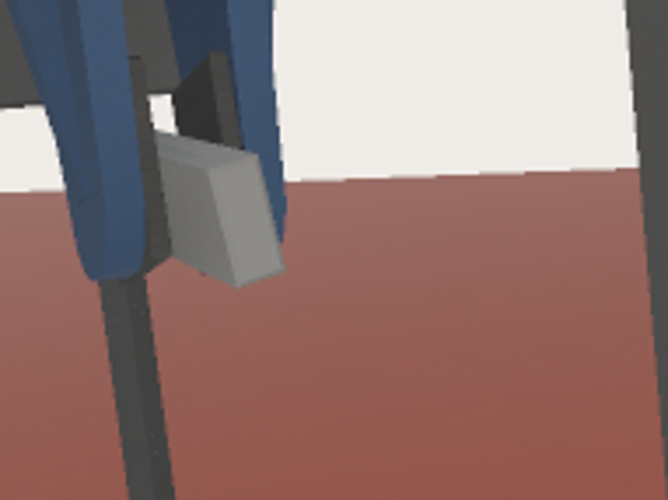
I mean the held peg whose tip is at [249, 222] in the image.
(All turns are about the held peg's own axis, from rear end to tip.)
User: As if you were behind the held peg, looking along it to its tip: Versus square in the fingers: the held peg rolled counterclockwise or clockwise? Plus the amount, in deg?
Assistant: 11.3° clockwise
